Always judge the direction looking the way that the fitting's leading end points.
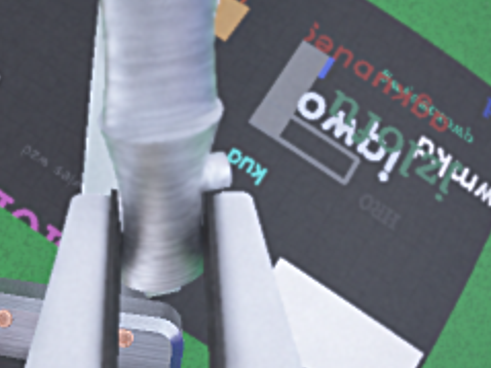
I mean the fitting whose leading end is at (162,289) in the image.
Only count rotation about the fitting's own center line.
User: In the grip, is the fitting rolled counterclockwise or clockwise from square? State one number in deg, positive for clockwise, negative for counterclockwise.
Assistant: -14
